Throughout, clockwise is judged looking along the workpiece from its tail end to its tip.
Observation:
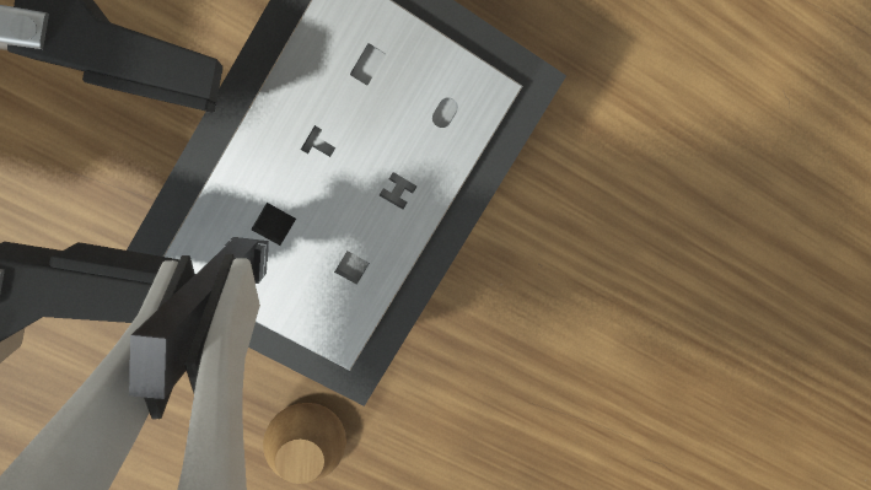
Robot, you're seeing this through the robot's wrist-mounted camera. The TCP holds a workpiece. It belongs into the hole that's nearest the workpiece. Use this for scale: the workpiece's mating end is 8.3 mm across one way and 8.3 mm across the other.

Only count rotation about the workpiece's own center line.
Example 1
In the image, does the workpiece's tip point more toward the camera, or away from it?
away
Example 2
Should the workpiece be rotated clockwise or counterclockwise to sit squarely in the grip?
counterclockwise
